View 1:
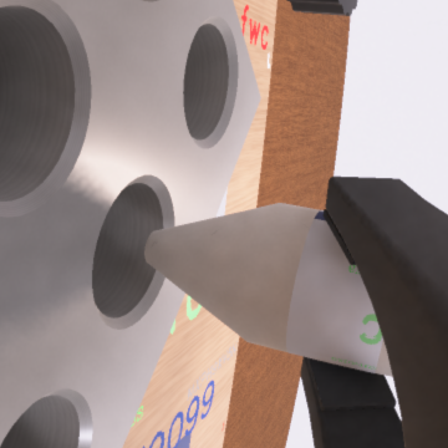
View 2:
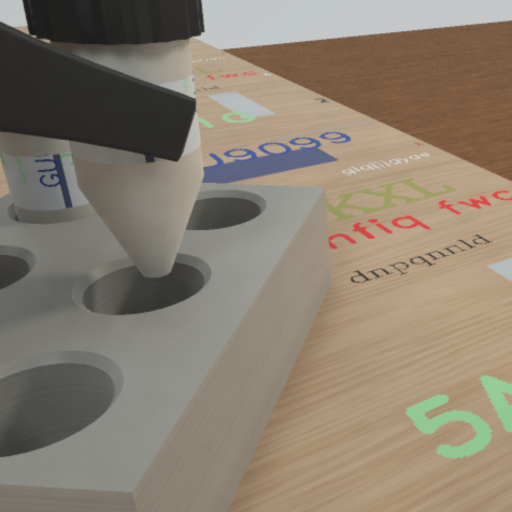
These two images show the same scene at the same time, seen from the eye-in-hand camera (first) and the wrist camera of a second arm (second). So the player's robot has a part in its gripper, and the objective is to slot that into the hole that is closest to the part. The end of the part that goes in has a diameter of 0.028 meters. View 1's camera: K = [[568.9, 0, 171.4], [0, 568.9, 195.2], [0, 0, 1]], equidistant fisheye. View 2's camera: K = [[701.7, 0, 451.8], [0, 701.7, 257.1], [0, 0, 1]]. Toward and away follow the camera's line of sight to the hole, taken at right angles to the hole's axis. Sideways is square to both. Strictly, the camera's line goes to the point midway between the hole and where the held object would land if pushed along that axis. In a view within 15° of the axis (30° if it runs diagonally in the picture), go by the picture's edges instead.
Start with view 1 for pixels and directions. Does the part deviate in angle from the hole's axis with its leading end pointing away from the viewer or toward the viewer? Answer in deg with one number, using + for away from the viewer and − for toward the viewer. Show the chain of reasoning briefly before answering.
Leading end at (152, 247)
30 mm back along its center line: (290, 278)
If it were straight, that would be at (289, 278)
The difference has a component of 1.4 px away from the viewer
At about 1.14 px/mm, that's 1.4 / 1.14 = 1.2 mm
Its back end leans asin(1.2 / 30) = 2° that way, so its leading end points toward the viewer
=> -2

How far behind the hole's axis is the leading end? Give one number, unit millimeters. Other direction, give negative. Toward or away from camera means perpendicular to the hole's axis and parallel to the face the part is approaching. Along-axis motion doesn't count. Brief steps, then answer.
View 1: leading end at (152, 247), hole at (137, 253)
View 2: leading end at (156, 271), hole at (143, 281)
Let g be the gap along the axis, d the offset away from view 1's camera, and s the offset downward in view 1
s ≈ -2.0 mm
In view 1 it looks 2.6 mm out along the axis: 0.88 g + 0.47 d = 2.6
In view 2 it looks 3.5 mm across the axis (right is positive): 0.99 d - 0.16 s = 3.5
Solving: g = 1.2 mm, d = 3.2 mm
=> 3.2

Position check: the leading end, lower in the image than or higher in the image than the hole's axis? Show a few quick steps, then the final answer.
Leading end at (152, 247), hole at (137, 253)
Gap along the axis ≈ 1.3 mm
Pushed straight in, it lands at (147, 245)
Its miss has a component of 9.5 px toward the top of the picture
Scale that way ≈ 4.77 px/mm
Offset = 9.5 / 4.77 = 2.0 mm
=> Higher
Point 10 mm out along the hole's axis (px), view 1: (181, 263)
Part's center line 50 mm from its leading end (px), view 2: (126, 73)
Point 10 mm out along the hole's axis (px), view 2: (136, 245)
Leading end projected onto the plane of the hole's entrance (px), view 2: (157, 275)
